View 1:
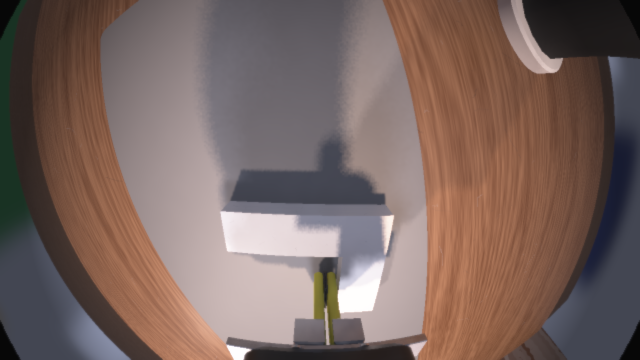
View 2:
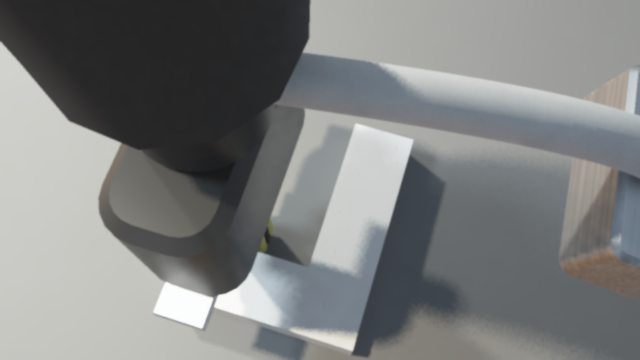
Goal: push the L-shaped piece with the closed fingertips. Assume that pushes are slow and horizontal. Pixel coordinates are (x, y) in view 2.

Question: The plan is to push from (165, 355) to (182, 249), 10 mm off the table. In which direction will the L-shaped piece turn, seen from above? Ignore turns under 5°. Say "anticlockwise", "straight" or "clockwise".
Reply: clockwise
